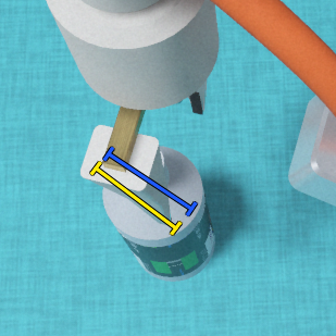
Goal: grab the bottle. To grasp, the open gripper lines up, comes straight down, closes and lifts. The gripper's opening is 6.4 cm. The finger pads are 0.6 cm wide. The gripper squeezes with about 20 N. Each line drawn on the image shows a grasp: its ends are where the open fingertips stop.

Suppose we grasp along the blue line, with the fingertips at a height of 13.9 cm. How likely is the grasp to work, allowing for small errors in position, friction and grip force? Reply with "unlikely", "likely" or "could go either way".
likely
